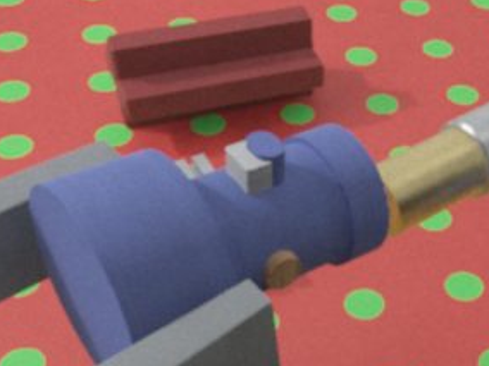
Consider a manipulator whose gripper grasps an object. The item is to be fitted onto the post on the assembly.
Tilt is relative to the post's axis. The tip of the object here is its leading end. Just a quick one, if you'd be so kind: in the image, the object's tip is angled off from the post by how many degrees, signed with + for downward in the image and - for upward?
+3.9°

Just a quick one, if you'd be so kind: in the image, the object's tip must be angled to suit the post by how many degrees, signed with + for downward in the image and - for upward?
-3.9°

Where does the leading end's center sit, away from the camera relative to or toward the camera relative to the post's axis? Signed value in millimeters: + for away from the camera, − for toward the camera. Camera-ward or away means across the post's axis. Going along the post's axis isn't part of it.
-11.7

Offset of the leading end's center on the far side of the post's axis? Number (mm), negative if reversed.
-11.7

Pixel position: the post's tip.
[377, 204]

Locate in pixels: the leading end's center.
[349, 188]

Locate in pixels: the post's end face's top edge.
[360, 171]

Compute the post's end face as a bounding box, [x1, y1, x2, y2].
[354, 170, 400, 238]

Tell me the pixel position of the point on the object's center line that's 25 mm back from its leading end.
[247, 228]

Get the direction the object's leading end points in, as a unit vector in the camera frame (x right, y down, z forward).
[0.75, -0.38, 0.54]

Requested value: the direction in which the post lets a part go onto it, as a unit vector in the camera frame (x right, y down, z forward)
[0.73, -0.45, 0.51]

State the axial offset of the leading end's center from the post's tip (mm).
10.7

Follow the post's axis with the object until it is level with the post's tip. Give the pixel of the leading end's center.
[388, 169]
